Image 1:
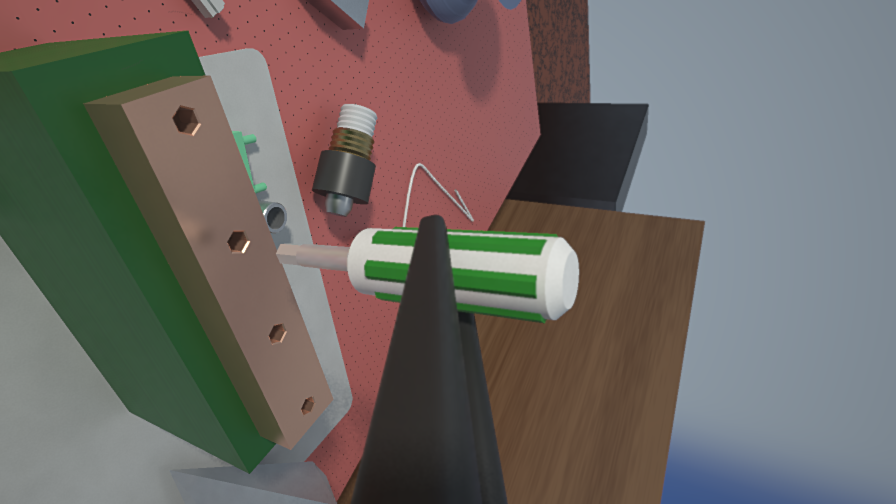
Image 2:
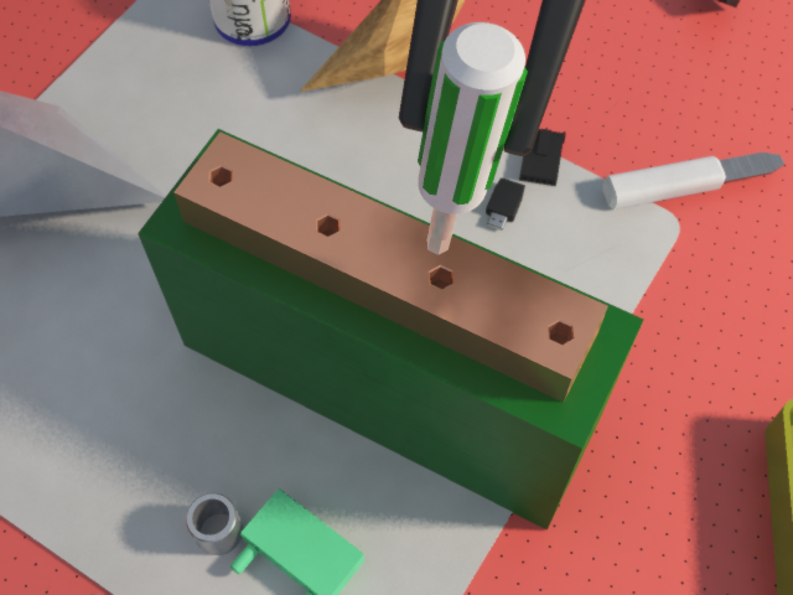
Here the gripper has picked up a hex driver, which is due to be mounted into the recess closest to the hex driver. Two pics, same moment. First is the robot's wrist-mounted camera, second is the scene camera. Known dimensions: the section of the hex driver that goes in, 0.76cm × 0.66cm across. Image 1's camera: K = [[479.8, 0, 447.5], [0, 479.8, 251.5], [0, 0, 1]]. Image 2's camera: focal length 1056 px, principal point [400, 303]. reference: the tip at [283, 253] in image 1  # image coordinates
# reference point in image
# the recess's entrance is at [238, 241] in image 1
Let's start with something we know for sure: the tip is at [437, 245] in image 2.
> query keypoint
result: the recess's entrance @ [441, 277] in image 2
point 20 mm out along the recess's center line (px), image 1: [279, 250]
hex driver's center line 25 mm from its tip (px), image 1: [339, 258]
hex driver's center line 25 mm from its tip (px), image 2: [447, 205]
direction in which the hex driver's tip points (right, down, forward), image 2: [-0.08, 0.42, 0.90]
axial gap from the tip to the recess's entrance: 20.6 mm
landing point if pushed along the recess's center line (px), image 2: [435, 277]
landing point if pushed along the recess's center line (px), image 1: [242, 244]
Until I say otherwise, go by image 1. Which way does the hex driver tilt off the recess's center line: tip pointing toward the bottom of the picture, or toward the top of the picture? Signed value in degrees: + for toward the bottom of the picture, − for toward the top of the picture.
+5
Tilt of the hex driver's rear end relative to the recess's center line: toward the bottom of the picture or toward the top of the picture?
up
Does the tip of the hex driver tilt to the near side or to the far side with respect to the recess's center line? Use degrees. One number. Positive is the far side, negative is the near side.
+4
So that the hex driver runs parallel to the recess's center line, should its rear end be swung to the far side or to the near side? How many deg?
4° to the far side
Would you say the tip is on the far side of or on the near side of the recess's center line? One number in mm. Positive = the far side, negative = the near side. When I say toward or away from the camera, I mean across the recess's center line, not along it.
+1.7
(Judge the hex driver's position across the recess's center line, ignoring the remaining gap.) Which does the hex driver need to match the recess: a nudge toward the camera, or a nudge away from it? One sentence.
It needs a nudge toward the camera.
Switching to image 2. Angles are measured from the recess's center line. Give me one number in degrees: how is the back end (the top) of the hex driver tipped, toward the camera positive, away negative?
+3°
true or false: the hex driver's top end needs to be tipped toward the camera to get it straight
false
